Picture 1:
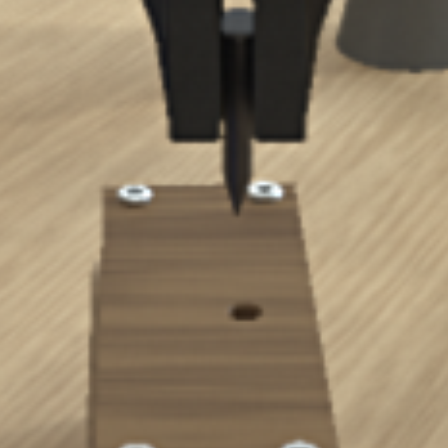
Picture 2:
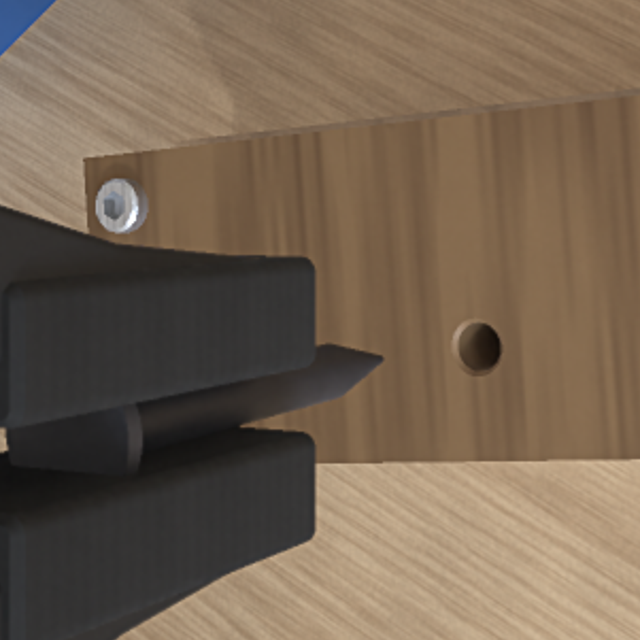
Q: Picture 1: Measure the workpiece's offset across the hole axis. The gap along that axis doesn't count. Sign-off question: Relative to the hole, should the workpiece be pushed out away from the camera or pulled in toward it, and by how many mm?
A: In toward the camera, 0.8 mm
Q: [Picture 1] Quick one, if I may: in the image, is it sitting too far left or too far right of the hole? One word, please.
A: left
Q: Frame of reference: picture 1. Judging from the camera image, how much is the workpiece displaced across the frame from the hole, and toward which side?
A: 1.0 mm toward the left
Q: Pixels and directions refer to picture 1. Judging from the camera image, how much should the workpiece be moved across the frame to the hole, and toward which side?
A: 1.0 mm toward the right
